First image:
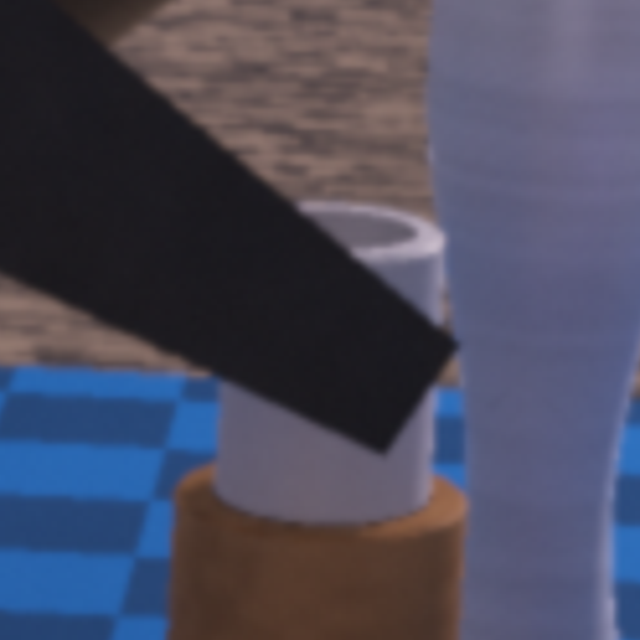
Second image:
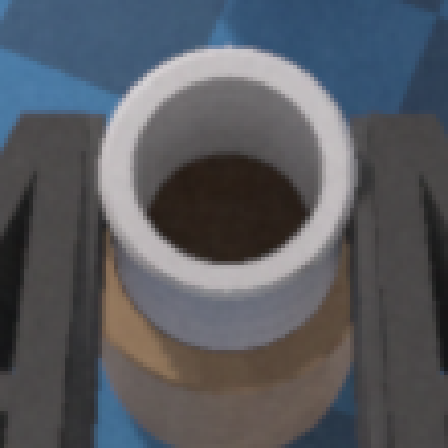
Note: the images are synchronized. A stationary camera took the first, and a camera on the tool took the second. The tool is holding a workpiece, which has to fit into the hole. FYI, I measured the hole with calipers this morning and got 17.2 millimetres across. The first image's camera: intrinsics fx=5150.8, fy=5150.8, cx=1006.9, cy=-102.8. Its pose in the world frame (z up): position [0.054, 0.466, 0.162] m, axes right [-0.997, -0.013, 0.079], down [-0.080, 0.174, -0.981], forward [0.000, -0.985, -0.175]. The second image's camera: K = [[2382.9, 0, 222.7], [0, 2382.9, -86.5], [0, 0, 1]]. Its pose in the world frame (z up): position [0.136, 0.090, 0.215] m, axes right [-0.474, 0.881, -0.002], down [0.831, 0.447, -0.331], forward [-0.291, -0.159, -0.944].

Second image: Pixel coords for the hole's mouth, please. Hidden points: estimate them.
(226, 236)
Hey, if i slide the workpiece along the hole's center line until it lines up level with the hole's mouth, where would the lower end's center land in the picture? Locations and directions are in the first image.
(322, 493)
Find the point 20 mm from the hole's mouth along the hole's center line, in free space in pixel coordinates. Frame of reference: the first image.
(335, 248)
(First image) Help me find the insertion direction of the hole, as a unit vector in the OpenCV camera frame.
[-0.08, 0.98, 0.17]
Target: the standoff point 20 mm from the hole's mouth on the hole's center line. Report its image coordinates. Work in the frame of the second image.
(225, 175)
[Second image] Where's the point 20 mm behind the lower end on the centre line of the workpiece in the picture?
(227, 174)
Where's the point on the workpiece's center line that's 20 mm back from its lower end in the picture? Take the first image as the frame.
(336, 247)
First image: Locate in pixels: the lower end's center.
(322, 491)
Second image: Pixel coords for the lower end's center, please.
(227, 236)
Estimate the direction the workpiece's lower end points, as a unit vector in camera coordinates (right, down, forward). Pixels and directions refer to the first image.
[-0.08, 0.98, 0.18]
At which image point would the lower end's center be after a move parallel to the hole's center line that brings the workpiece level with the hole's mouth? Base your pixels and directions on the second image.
(227, 236)
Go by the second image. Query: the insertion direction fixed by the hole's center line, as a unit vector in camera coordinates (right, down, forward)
[0.00, 0.33, 0.94]
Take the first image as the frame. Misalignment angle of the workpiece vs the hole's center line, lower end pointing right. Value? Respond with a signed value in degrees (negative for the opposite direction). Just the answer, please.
0
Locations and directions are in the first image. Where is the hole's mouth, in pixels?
(321, 493)
